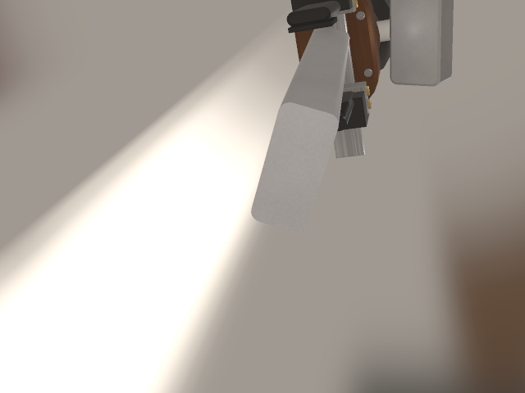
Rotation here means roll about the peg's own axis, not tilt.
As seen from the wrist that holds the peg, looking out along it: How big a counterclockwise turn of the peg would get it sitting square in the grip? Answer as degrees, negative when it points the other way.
-25

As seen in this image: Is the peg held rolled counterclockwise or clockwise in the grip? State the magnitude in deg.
Clockwise, 25°
